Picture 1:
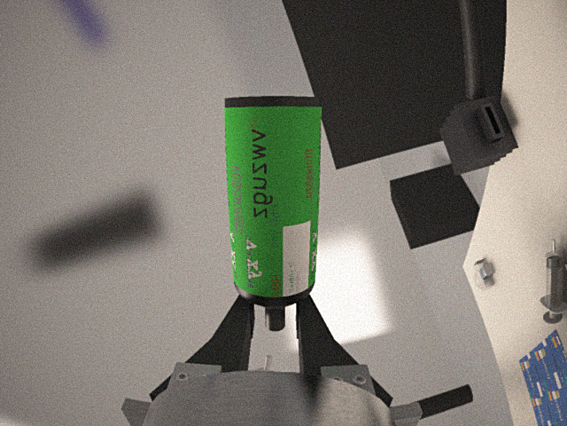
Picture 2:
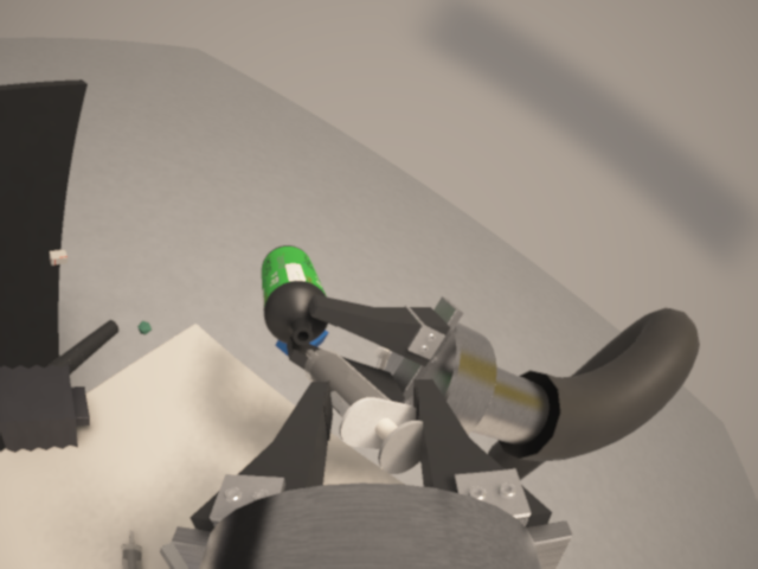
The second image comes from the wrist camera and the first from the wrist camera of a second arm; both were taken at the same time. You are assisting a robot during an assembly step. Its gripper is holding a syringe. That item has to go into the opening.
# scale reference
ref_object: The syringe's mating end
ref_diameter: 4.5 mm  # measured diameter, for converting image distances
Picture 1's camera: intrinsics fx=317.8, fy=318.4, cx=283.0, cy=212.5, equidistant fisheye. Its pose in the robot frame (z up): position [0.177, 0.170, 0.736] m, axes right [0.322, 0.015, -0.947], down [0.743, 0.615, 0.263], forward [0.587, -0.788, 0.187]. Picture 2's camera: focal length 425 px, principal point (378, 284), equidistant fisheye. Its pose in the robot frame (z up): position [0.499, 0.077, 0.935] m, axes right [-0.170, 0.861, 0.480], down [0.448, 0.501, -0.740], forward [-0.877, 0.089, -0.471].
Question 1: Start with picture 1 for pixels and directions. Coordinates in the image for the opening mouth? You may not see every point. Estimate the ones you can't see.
(275, 325)

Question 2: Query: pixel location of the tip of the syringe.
(269, 356)

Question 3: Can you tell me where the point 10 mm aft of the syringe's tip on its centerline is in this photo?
(267, 369)

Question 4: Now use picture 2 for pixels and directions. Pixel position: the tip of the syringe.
(309, 352)

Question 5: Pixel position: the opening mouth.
(303, 336)

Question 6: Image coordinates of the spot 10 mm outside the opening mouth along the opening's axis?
(305, 344)

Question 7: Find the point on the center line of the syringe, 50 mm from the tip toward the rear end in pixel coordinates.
(360, 404)

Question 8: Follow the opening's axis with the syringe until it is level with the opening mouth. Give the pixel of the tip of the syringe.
(303, 328)

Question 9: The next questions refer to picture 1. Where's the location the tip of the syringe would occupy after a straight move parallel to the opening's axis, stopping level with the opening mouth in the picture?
(268, 322)

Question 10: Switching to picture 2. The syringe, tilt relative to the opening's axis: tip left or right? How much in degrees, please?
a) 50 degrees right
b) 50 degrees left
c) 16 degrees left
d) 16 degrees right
c

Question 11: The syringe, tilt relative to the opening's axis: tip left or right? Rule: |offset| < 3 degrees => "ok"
left

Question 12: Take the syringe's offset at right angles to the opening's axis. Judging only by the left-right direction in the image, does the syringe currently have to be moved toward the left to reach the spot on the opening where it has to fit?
Yes

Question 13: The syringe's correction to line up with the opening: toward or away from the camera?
Away

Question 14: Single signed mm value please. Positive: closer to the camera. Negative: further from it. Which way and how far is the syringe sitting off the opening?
4.4
